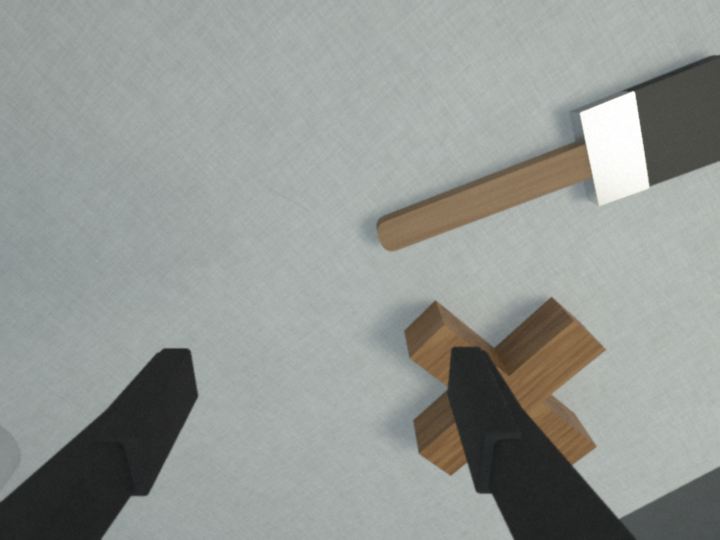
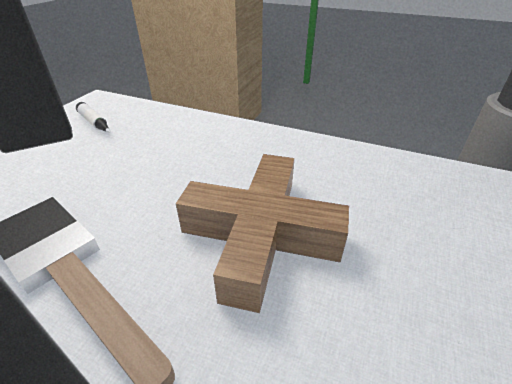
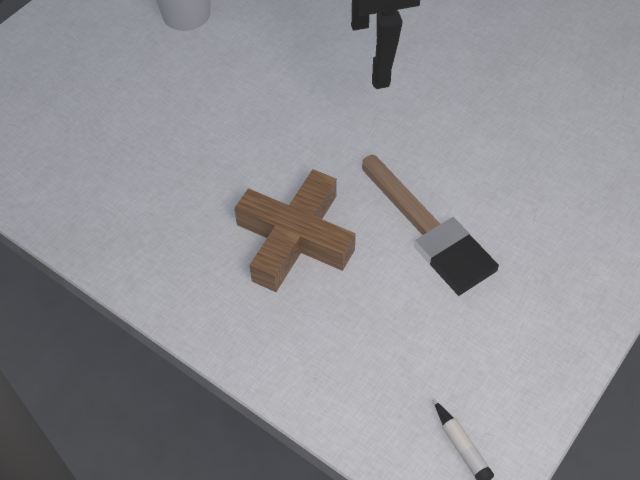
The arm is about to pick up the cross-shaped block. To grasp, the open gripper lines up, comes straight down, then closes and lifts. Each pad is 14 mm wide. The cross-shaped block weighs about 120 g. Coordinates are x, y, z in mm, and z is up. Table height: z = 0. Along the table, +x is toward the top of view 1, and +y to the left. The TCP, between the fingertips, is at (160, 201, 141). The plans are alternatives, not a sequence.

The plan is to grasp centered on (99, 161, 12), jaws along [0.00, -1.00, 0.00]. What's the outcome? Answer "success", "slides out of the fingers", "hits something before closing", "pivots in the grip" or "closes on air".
hits something before closing

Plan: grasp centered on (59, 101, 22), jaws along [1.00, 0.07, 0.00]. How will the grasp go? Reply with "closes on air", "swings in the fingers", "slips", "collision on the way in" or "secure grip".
secure grip

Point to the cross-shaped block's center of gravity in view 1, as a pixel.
(500, 388)

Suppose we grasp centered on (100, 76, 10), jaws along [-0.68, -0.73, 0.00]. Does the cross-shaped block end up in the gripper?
Yes

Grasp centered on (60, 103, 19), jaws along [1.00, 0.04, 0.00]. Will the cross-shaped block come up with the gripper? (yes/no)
yes

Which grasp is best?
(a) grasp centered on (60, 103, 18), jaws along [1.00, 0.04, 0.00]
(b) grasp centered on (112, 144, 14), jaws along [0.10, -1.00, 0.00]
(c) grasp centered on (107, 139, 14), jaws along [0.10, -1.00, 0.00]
(a)
